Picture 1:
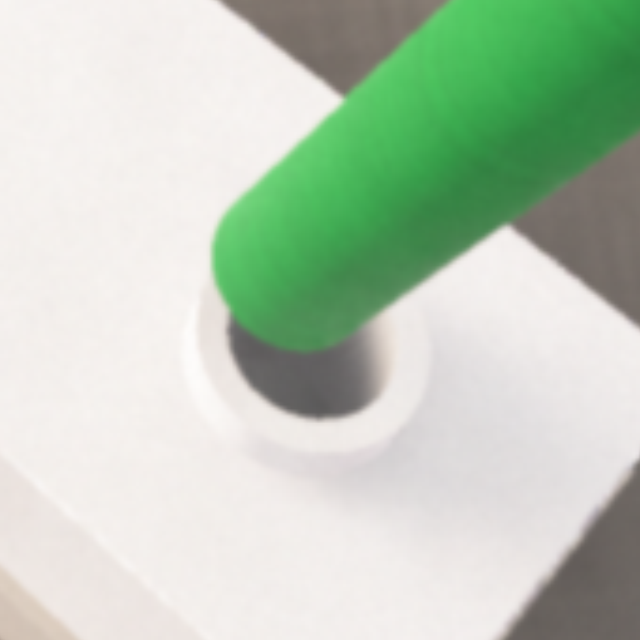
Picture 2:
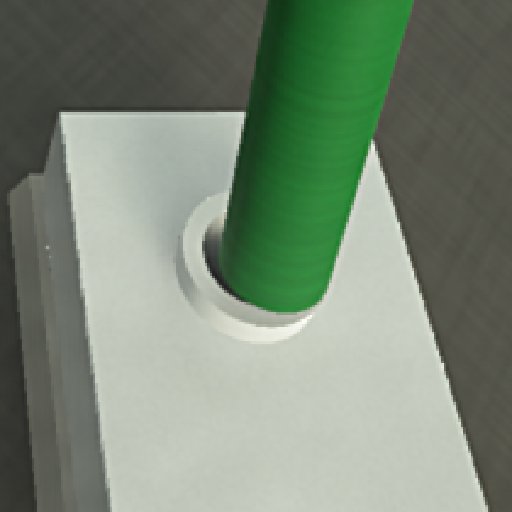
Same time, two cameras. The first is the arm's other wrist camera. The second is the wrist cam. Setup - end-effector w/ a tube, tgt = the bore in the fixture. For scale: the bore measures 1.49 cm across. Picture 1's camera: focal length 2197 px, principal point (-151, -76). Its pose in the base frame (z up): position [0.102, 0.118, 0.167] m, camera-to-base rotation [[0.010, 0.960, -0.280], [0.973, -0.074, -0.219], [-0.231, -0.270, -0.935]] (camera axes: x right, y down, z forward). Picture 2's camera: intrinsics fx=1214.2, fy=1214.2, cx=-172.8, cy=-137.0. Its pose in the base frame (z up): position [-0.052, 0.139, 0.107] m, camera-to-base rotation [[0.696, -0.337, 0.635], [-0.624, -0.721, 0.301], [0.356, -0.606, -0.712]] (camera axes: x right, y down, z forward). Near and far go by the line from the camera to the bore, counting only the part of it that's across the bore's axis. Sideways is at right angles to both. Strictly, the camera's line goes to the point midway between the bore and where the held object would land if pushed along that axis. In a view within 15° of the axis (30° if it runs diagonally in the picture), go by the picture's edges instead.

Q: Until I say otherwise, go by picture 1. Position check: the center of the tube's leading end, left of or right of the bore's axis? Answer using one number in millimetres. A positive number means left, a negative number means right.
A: 4.3
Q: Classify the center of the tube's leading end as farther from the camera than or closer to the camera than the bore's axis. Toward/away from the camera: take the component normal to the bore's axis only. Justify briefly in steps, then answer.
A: Picture 1: leading end at (291, 267), bore at (312, 337)
Picture 2: leading end at (273, 265), bore at (255, 255)
Let g be the gap along the axis, d the offset away from picture 1's camera, and s the offset to the right in picture 1
s ≈ -4.3 mm
In picture 1 it looks 4.2 mm out along the axis: 0.43 g + 0.9 d + 0.02 s = 4.2
In picture 2 it looks 0.2 mm out along the axis: 0.47 g - 0.68 d + 0.56 s = 0.2
Solving: g = 7.4 mm, d = 1.2 mm
Answer: Farther
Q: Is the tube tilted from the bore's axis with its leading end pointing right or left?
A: Left
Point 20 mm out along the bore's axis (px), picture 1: (365, 242)
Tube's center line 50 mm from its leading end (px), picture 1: (590, 24)
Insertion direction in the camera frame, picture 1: [-0.03, 0.54, 0.84]
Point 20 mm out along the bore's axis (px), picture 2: (292, 194)
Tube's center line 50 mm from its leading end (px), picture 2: (336, 5)
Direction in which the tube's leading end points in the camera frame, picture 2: [0.09, 0.78, 0.62]
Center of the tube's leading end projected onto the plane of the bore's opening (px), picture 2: (260, 286)
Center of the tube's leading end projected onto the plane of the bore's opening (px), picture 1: (274, 301)
